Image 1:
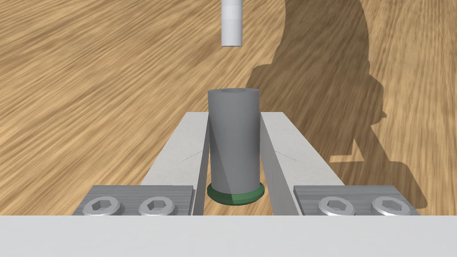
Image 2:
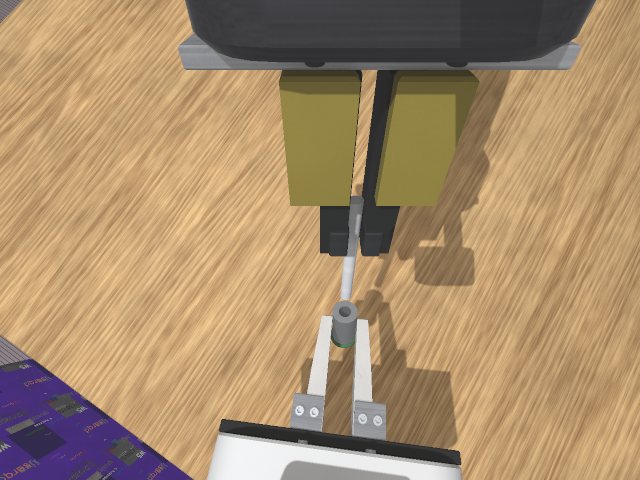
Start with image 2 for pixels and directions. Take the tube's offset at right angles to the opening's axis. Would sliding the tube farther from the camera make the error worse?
Yes

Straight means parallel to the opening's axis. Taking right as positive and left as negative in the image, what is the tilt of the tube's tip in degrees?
-2°

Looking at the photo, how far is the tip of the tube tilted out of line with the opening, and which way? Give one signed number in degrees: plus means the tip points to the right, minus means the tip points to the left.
-2°

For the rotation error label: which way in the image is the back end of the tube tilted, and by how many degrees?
Right, 2°
